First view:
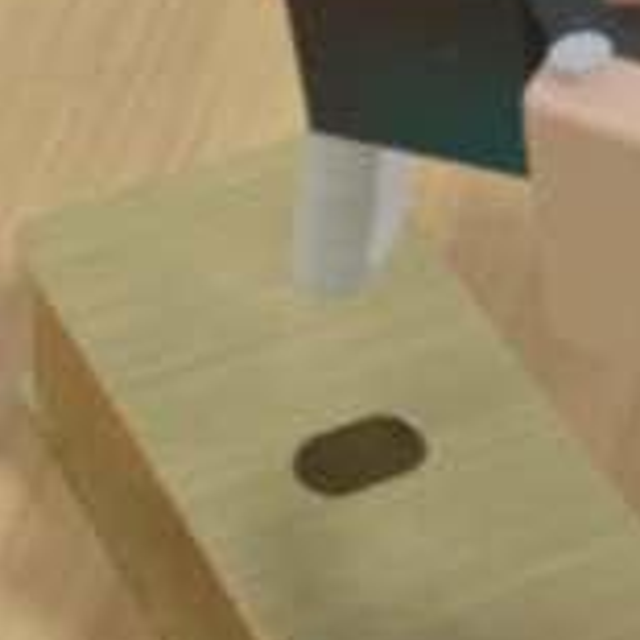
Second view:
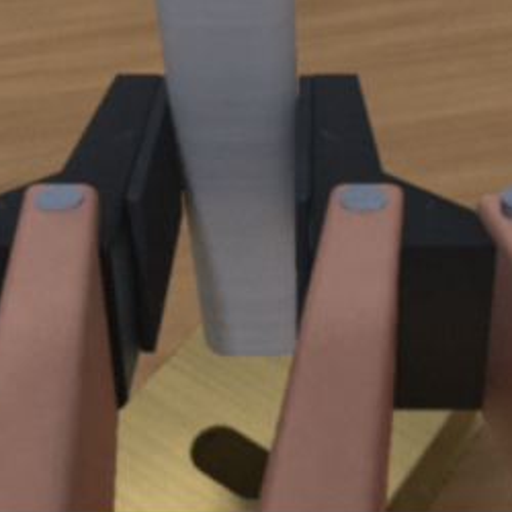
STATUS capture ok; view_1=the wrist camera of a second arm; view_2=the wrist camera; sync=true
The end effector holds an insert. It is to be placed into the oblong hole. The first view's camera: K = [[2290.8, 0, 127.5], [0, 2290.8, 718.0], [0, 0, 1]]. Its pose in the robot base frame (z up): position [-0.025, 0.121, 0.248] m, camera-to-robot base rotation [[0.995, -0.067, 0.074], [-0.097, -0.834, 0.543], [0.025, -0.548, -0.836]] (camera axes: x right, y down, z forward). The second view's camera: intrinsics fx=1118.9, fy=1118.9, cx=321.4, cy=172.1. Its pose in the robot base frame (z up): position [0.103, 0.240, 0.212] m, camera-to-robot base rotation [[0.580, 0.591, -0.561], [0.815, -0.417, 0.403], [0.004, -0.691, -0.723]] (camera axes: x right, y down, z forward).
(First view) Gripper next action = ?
Twist the insert 35 degrees clockwise, as seen from its top. Move the insert 5.0 mm to the right and 6.0 mm nearer to the camera. Then guide it straight in.
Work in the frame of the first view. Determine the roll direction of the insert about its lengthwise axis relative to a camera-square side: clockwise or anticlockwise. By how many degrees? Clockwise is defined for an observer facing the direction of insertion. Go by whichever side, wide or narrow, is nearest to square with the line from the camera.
clockwise, 22 degrees
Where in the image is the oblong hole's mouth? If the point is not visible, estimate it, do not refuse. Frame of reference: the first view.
(360, 454)
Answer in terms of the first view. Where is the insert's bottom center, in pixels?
(345, 252)
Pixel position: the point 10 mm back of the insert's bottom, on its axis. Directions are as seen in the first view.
(354, 181)
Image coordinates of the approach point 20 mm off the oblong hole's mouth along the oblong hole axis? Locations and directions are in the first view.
(381, 331)
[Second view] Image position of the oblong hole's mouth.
(235, 461)
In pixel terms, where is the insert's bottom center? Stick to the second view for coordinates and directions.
(255, 336)
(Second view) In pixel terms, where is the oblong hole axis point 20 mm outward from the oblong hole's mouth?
(228, 392)
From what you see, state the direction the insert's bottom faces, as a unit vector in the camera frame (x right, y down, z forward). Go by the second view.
[0.01, 0.70, 0.72]
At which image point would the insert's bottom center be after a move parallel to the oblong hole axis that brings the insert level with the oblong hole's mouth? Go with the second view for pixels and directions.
(261, 424)
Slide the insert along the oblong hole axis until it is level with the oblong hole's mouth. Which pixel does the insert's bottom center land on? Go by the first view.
(322, 407)
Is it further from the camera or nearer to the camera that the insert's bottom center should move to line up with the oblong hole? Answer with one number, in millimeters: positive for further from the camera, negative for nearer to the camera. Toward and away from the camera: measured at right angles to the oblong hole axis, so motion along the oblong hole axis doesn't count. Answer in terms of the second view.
-6.2
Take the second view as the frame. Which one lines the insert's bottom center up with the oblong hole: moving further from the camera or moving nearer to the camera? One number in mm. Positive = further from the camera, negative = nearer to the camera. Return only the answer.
-6.2
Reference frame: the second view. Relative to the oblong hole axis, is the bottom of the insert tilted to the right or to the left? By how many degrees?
right, 1 degree
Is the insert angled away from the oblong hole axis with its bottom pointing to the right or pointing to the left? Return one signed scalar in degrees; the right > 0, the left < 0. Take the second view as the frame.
1
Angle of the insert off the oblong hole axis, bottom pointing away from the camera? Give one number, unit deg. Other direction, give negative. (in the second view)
-1
